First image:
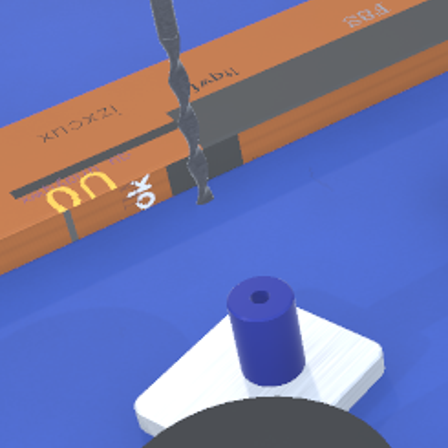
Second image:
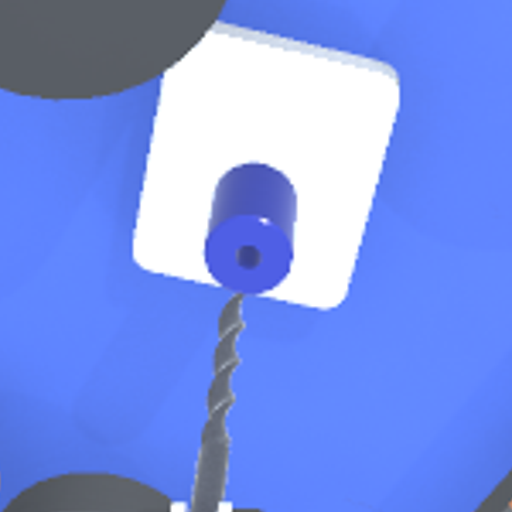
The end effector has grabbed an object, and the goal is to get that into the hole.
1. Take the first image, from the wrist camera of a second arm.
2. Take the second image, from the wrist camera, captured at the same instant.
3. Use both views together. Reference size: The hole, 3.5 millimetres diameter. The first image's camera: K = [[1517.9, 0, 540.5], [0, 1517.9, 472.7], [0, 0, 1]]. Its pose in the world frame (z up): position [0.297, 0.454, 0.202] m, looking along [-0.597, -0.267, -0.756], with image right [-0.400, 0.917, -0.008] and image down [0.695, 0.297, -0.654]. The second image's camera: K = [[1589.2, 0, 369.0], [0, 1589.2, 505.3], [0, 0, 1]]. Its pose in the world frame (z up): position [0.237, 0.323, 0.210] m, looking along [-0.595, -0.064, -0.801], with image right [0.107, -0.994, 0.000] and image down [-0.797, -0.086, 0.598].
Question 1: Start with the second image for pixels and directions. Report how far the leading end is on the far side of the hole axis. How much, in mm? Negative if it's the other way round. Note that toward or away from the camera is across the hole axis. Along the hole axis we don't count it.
-9.2
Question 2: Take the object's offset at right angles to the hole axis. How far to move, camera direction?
9.2 mm away from the camera.
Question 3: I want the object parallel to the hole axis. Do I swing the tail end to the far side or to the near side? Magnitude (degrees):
0.0 degrees
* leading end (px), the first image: (205, 200)
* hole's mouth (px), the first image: (260, 297)
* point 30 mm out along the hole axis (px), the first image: (232, 158)
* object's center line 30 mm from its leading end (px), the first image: (168, 34)
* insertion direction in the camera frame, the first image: [0.01, 0.65, 0.76]
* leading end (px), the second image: (234, 302)
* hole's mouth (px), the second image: (248, 257)
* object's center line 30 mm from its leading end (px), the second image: (214, 452)
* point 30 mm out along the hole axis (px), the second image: (232, 378)
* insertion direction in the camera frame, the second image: [0.00, -0.60, 0.80]
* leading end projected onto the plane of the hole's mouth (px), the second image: (249, 193)
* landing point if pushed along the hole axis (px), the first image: (234, 331)
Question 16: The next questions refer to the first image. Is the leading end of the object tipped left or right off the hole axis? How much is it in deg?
0.0 degrees
